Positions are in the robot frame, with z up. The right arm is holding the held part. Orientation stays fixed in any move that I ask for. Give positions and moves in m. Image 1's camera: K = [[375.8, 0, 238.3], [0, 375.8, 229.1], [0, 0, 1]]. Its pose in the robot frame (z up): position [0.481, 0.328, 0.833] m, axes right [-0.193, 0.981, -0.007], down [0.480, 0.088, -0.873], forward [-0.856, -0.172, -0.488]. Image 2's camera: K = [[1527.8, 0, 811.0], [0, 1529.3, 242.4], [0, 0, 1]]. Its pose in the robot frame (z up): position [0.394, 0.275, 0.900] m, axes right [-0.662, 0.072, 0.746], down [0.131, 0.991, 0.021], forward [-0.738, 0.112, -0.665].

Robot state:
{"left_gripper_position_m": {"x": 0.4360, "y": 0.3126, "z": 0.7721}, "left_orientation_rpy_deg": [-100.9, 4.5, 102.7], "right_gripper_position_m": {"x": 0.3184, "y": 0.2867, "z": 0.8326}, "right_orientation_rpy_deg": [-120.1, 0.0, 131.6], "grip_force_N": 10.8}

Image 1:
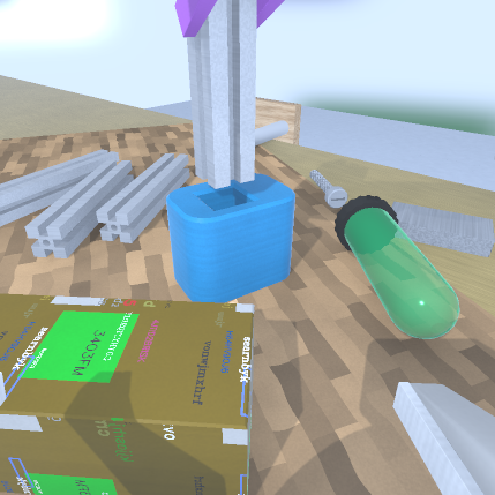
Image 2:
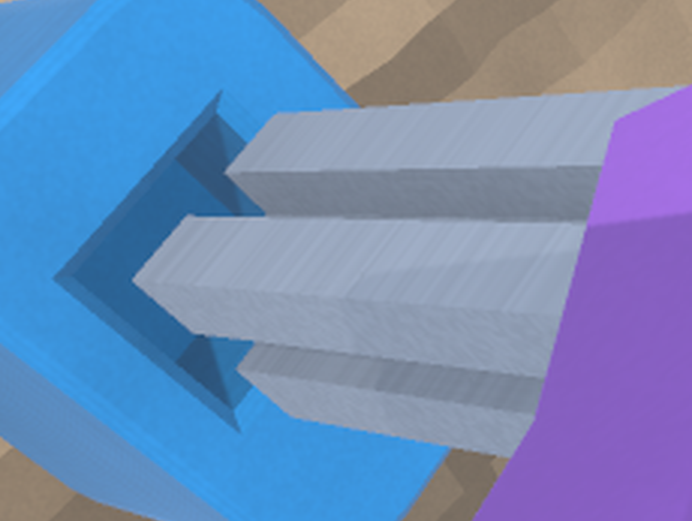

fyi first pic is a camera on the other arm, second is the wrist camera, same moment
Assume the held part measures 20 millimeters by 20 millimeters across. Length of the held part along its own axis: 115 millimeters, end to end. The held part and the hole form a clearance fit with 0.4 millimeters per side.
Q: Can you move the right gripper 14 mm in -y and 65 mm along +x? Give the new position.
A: {"x": 0.3834, "y": 0.2727, "z": 0.8326}
